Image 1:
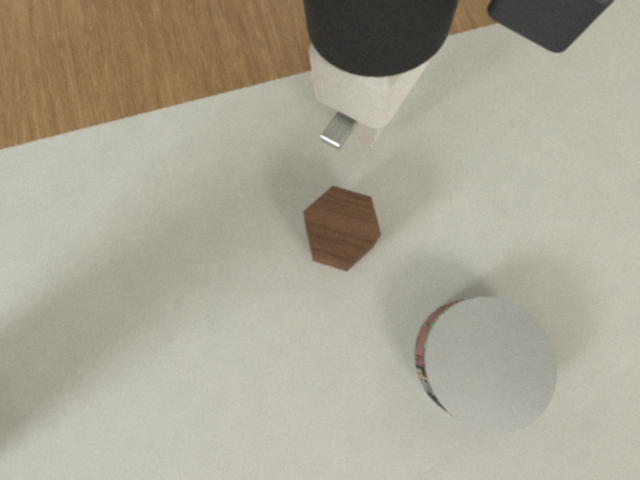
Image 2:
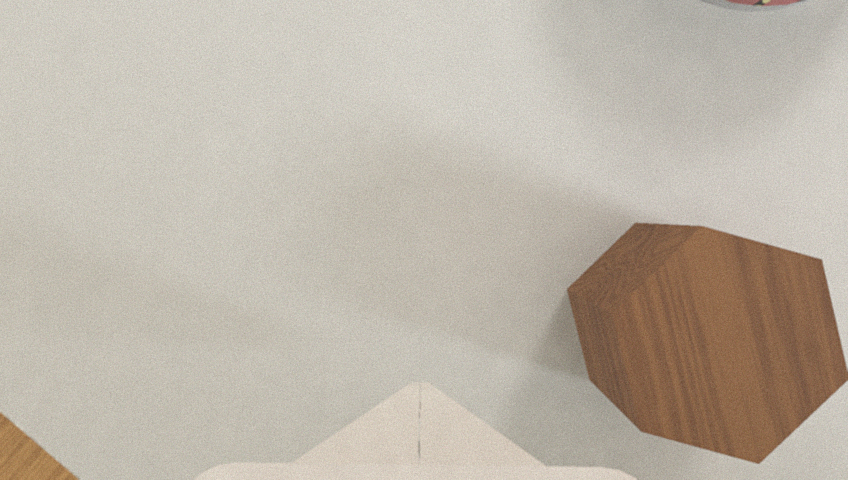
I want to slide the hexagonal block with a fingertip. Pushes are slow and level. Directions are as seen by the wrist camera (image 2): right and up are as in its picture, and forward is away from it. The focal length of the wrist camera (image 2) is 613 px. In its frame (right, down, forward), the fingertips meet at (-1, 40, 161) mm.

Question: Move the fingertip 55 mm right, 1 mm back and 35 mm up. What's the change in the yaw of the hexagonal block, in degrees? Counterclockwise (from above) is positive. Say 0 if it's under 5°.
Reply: -28

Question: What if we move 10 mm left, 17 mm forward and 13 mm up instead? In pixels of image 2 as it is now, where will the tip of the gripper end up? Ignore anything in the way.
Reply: (386, 335)

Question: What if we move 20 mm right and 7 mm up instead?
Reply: (496, 367)

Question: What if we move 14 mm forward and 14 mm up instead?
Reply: (420, 332)

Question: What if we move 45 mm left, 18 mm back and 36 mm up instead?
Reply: (226, 259)

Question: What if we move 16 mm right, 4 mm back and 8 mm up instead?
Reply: (484, 365)
